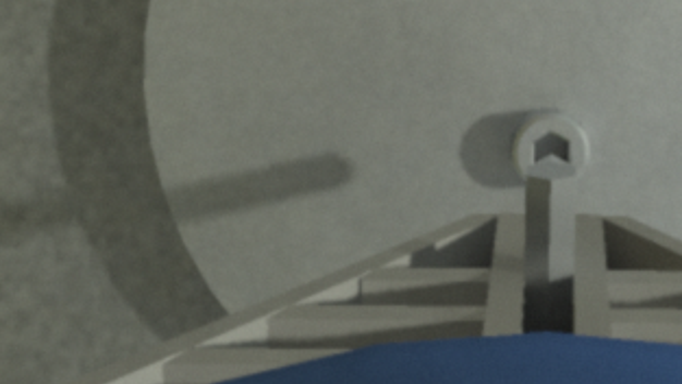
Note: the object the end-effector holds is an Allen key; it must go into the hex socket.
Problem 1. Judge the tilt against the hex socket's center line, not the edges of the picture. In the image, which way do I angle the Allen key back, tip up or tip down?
Tip down
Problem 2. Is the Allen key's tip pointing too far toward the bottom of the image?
No
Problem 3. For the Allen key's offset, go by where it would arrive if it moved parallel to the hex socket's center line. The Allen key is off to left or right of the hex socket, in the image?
Left
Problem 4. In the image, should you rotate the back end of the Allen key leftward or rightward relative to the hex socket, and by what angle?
Rightward, 4.3°
